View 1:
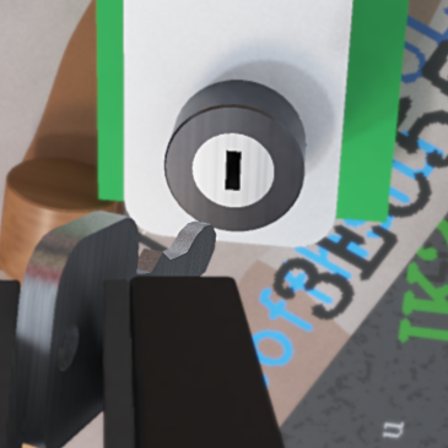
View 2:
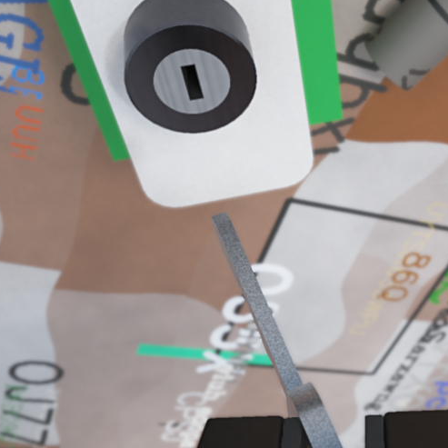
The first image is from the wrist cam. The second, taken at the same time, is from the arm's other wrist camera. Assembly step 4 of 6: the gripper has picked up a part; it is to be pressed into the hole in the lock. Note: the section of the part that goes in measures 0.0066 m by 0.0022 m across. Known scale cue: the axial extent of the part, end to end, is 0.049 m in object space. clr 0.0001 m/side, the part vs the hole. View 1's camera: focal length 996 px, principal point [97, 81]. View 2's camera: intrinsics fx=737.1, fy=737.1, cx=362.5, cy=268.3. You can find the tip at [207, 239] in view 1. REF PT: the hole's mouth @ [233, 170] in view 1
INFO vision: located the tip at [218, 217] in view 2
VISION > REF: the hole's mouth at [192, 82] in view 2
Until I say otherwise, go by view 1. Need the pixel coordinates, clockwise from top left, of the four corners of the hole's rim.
[226, 149], [241, 151], [240, 191], [224, 189]
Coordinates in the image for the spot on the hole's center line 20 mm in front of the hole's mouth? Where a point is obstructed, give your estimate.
[221, 231]
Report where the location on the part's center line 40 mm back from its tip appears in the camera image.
[77, 325]
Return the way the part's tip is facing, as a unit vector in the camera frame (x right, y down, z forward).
[0.40, -0.05, 0.92]
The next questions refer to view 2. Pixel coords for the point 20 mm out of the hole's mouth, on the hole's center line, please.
[200, 157]
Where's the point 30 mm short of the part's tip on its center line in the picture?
[297, 399]
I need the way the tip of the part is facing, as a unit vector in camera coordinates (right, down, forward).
[-0.42, -0.82, 0.39]
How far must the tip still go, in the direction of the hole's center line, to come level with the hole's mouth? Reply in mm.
30 mm
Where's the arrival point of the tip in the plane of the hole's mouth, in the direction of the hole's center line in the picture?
[203, 100]
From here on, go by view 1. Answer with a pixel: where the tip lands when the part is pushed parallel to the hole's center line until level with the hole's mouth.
[227, 147]
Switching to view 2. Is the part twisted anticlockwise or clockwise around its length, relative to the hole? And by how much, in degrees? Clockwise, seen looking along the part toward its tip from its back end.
Clockwise, 2°
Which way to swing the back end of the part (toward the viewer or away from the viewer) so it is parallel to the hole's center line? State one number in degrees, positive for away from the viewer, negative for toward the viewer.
-14
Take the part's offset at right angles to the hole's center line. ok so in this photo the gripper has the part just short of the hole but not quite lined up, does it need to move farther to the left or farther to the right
farther to the left
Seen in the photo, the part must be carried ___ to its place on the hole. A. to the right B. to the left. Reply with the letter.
B
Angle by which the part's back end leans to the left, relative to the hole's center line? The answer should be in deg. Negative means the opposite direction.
-14
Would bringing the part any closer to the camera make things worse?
No
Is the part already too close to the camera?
No
